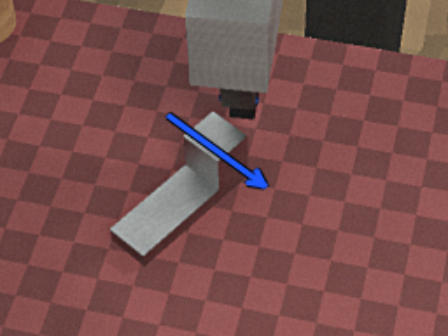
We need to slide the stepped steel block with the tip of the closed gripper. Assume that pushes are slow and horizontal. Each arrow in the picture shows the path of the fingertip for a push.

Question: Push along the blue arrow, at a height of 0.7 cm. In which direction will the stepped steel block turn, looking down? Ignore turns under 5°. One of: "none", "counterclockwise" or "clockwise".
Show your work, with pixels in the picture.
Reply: The push goes from (169, 116) to (263, 185).
In the picture, it goes mostly right.
The center of mass is at (194, 181). Projected to the push's height, it's at (194, 187).
The push's line passes above the center of mass.
Pushing right, above the center of mass, turns it clockwise.
Answer: clockwise
